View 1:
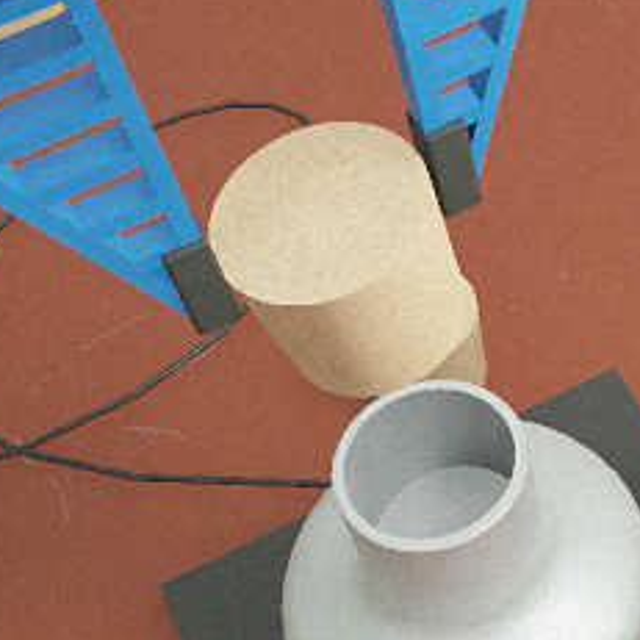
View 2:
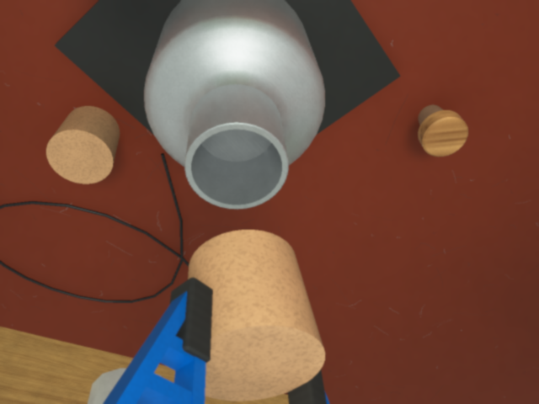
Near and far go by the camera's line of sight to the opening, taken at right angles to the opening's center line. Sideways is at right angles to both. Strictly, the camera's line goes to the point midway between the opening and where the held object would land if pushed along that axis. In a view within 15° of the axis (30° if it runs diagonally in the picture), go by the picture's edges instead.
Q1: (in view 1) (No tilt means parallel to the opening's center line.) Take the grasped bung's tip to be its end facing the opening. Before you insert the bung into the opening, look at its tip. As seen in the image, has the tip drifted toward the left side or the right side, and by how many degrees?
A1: The right side, 6 degrees

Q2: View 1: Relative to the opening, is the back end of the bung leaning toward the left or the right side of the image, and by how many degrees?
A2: Toward the left side, 6 degrees

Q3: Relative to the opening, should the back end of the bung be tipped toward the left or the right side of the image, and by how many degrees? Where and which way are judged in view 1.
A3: Toward the right side, 6 degrees

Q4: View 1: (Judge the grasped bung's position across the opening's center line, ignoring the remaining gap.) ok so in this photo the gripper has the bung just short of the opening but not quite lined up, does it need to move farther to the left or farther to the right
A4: farther to the right

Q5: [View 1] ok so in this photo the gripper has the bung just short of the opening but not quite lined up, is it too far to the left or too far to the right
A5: too far to the left

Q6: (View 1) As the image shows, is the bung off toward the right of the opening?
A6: No

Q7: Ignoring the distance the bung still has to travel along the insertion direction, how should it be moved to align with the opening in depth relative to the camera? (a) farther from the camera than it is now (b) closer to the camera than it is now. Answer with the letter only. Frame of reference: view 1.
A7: a
